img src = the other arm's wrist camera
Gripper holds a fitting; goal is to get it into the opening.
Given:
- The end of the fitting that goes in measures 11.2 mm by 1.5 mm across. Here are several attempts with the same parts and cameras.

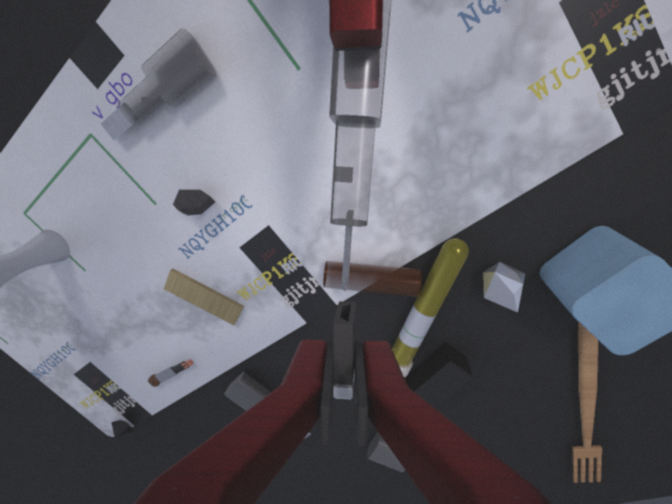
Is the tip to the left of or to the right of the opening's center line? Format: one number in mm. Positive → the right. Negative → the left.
-0.3
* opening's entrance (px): (345, 311)
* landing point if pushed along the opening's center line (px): (344, 318)

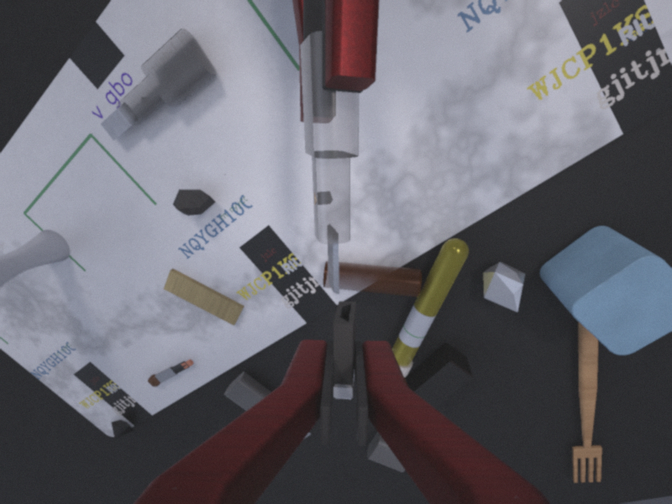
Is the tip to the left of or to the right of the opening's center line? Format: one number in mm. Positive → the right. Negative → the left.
-4.2
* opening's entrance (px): (345, 311)
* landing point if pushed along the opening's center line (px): (333, 296)

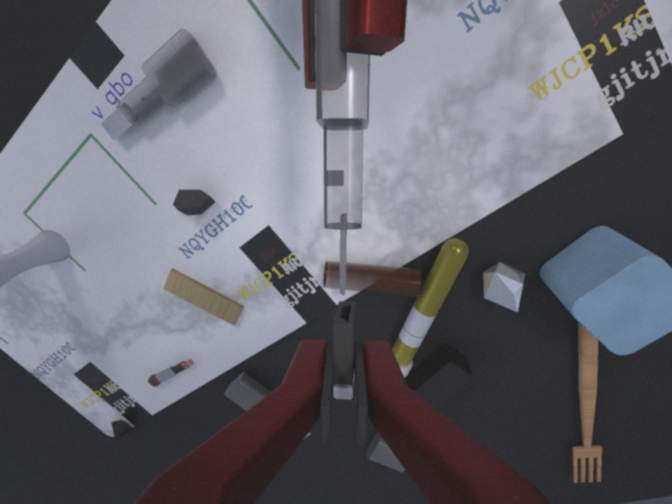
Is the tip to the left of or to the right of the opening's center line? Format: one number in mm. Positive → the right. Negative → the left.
-0.8
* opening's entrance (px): (345, 311)
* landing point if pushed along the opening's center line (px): (342, 320)

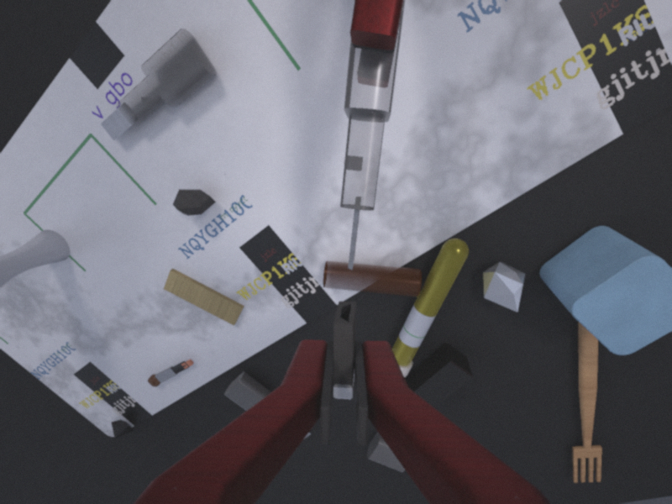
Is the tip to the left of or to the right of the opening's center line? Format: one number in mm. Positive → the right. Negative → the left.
+1.6
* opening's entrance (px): (345, 311)
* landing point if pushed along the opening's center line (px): (350, 305)

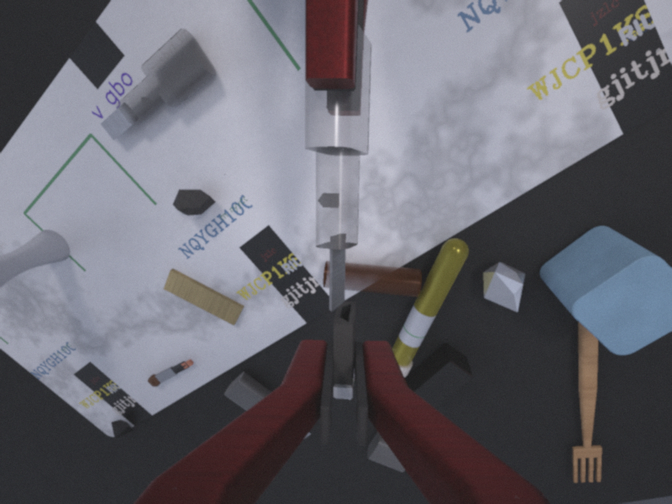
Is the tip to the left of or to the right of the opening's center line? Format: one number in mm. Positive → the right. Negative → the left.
-2.9
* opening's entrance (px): (345, 311)
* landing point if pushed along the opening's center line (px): (336, 315)

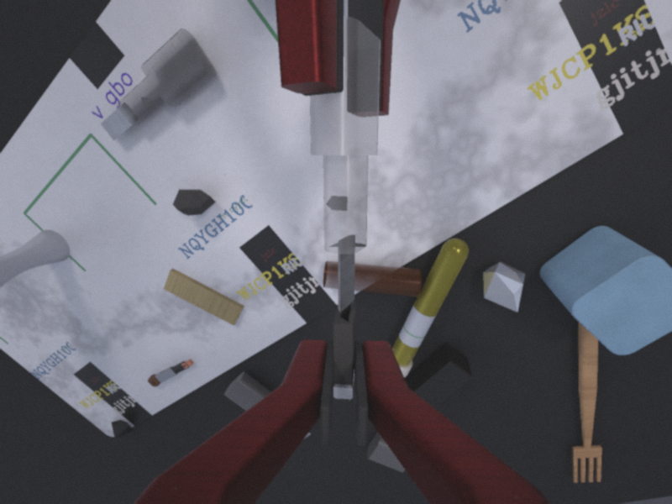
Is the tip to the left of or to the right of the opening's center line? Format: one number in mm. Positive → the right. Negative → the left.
0.0
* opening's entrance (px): (345, 311)
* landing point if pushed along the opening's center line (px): (345, 311)

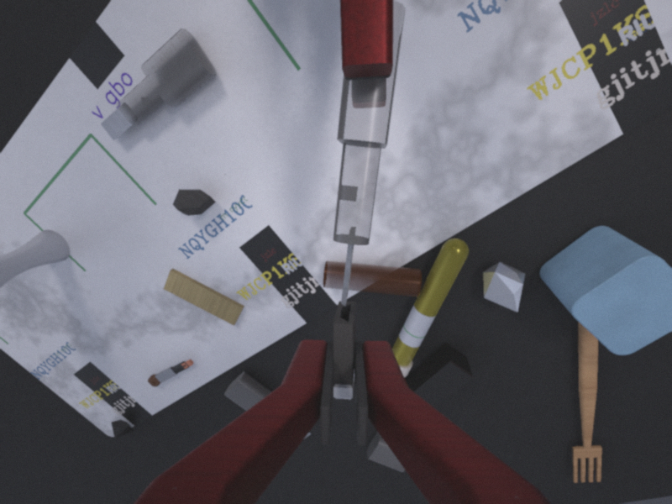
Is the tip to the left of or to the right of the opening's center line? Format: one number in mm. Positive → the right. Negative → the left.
-0.4
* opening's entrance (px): (345, 311)
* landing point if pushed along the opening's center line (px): (344, 315)
